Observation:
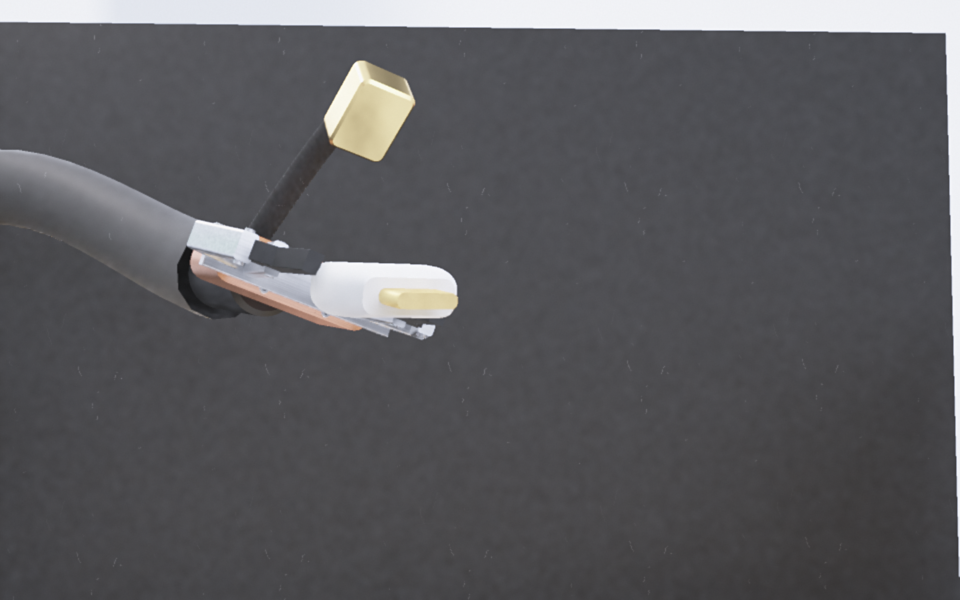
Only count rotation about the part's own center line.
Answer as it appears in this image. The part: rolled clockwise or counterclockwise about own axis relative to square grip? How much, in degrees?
19° counterclockwise
